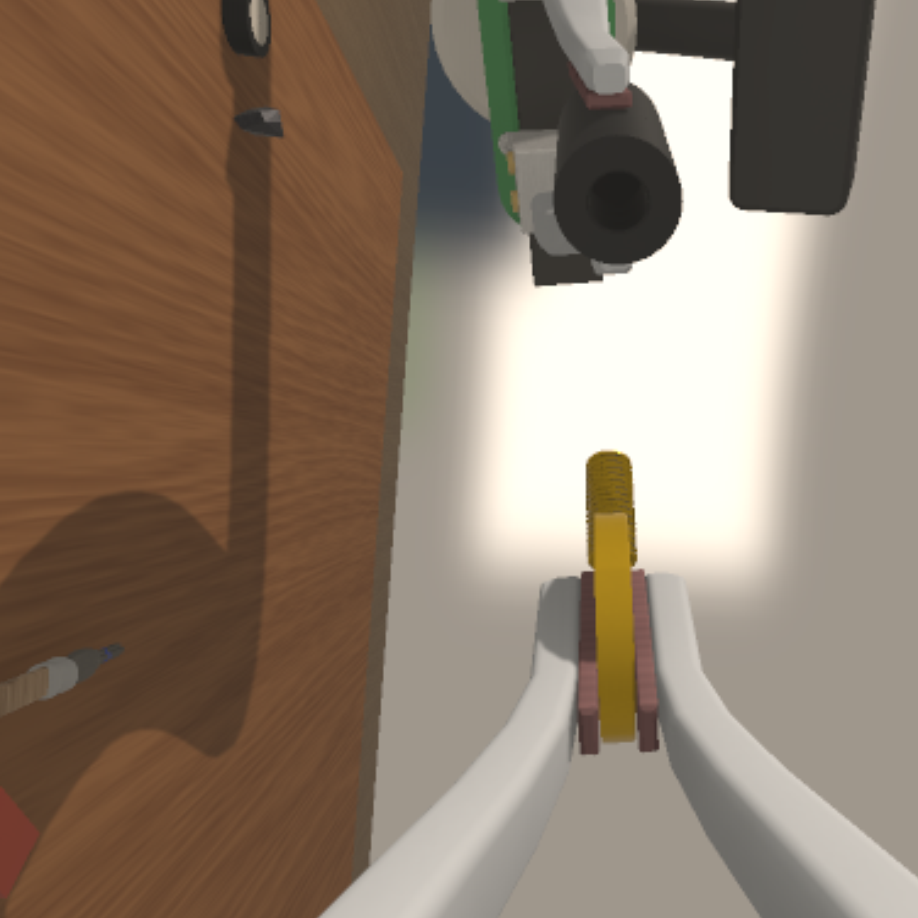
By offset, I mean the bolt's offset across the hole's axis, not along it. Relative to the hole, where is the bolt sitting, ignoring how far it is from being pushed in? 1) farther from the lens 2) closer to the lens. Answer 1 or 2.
1
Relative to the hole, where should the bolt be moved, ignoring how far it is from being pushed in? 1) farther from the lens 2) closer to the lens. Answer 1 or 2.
2
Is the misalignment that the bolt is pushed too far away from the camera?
Yes
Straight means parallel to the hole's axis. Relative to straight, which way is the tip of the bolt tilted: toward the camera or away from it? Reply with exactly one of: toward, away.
toward
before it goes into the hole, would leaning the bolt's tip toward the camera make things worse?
yes
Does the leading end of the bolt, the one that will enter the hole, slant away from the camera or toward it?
toward
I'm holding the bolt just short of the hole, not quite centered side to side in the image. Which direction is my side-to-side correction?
Rightward.
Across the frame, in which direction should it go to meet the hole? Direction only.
right
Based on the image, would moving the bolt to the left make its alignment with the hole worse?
Yes
